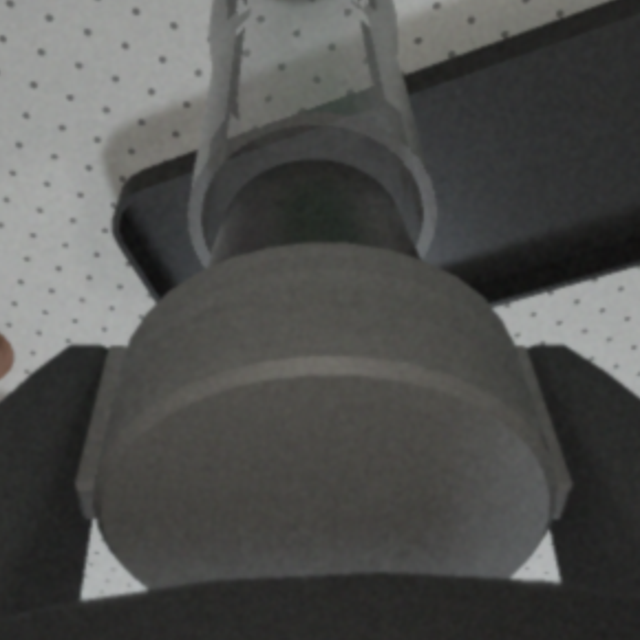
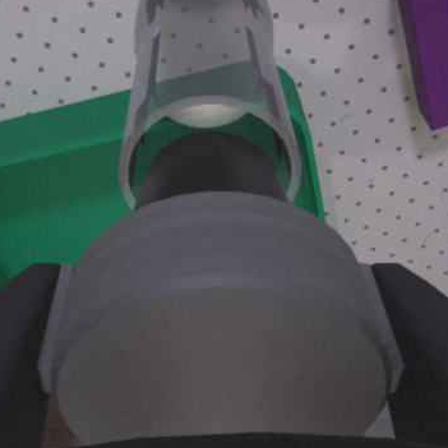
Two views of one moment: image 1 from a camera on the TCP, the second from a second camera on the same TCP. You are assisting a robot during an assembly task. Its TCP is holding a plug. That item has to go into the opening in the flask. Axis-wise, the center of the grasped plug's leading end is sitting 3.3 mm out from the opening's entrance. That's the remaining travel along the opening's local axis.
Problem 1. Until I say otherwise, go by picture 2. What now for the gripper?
It's lined up and straight, so slide it straight in.
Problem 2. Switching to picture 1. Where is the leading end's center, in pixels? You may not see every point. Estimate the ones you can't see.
(311, 236)
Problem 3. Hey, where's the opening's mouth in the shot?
(312, 223)
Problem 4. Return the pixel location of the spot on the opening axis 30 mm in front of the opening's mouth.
(319, 376)
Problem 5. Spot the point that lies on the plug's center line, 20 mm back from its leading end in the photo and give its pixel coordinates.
(316, 335)
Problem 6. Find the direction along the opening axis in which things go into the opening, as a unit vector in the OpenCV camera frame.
[0.00, -0.61, 0.80]
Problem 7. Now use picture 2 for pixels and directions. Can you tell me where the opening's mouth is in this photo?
(209, 177)
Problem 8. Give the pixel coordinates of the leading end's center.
(210, 188)
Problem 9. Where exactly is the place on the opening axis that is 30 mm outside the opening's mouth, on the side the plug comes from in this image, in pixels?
(214, 290)
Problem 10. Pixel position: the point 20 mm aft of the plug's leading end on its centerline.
(214, 260)
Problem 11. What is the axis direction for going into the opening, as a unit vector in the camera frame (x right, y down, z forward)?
[0.00, -0.61, 0.80]
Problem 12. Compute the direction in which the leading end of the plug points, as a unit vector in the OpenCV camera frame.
[0.00, -0.60, 0.80]
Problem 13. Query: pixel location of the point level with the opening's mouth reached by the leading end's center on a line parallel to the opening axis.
(210, 177)
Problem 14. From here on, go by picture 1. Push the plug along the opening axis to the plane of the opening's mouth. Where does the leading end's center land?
(311, 222)
